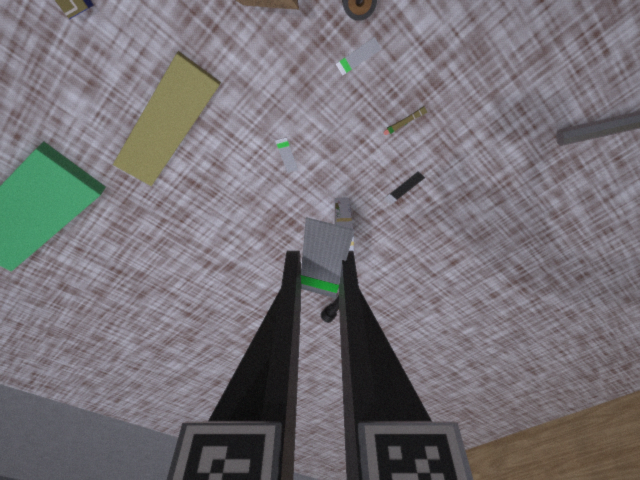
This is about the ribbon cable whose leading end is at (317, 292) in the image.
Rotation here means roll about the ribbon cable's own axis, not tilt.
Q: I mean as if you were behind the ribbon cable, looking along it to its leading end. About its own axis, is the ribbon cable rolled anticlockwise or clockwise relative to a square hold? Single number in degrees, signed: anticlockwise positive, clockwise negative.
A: -14
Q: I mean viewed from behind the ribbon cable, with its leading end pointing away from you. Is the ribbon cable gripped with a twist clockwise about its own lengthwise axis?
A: Yes
